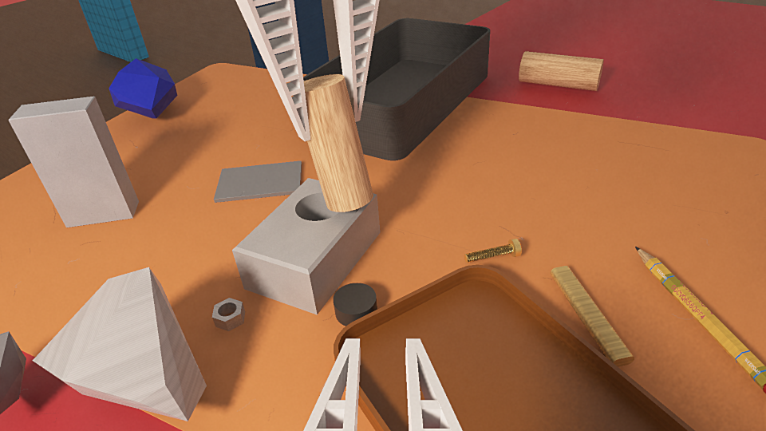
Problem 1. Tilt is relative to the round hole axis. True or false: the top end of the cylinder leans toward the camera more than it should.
False
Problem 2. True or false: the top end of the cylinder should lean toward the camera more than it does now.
True
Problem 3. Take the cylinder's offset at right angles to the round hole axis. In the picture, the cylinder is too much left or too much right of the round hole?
Too much right
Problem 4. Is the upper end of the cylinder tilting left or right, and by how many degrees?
Left, 7 degrees
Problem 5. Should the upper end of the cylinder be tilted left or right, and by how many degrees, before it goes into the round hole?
Right, 7 degrees
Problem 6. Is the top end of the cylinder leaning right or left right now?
Left
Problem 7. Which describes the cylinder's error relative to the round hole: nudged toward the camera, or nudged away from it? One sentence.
It's nudged toward the camera.
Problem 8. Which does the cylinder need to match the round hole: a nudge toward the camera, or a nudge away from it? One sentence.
It needs a nudge away from the camera.
